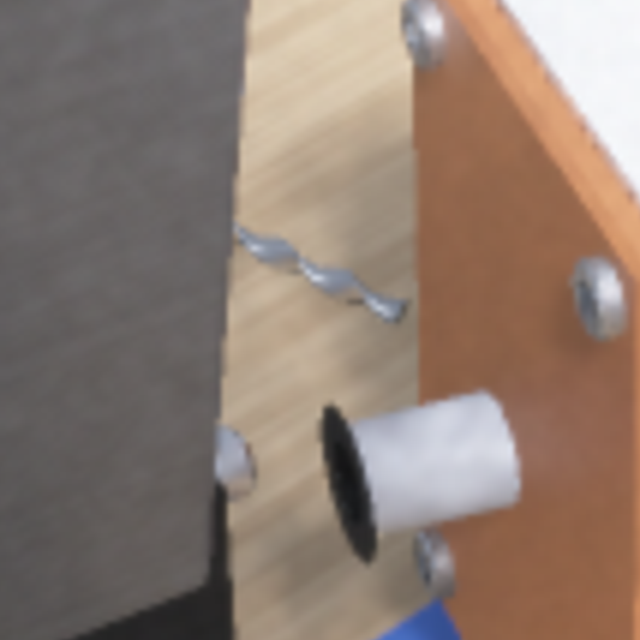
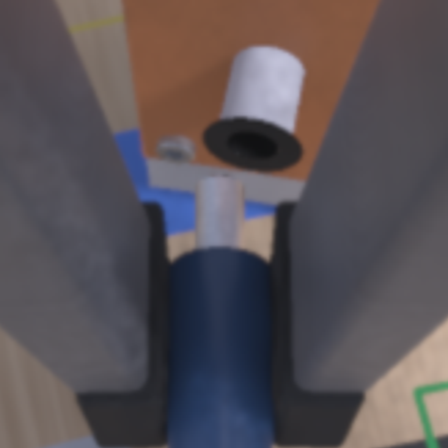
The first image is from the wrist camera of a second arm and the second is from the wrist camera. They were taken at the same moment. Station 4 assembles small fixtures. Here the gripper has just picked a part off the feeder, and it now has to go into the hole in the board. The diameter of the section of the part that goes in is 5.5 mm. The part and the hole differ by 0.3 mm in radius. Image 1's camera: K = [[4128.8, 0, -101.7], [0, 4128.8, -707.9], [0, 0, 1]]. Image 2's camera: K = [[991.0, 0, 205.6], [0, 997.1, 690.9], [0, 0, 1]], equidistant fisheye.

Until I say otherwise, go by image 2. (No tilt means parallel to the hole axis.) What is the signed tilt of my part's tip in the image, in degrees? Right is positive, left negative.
-10°
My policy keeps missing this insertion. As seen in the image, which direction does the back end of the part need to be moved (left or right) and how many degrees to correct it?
Left, 10 degrees
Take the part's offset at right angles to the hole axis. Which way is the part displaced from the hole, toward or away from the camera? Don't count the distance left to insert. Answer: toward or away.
toward
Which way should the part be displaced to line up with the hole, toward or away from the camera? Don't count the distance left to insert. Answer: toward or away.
away
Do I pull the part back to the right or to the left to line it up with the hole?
right
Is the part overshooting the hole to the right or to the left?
left
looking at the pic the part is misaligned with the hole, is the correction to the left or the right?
to the right
